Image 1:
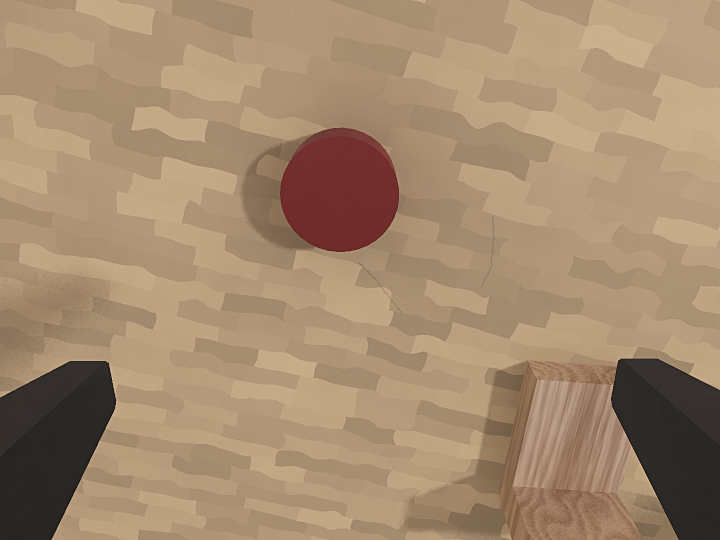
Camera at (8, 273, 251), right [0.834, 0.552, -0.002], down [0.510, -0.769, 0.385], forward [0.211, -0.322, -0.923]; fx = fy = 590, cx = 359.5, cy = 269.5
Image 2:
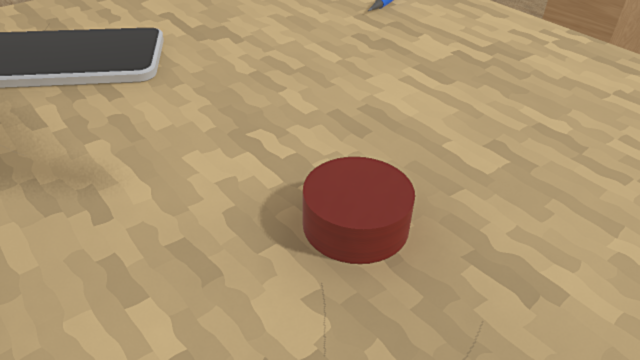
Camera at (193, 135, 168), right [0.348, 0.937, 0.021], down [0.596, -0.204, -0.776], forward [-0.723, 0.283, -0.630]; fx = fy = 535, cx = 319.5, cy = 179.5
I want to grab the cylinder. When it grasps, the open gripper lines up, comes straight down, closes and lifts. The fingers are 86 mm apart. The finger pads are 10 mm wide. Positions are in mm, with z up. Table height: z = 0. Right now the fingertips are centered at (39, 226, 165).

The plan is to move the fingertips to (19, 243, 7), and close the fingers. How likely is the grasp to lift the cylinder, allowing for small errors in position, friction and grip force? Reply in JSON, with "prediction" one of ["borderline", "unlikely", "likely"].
{"prediction": "unlikely"}

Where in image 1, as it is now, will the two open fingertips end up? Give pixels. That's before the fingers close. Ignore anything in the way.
(238, 107) and (451, 106)

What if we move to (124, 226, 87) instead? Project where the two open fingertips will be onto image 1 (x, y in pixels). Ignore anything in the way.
(446, 368) and (712, 367)

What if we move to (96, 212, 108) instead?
(352, 396) and (650, 395)

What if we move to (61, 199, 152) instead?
(177, 484) and (577, 482)

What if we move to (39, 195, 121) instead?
(129, 370) and (464, 368)
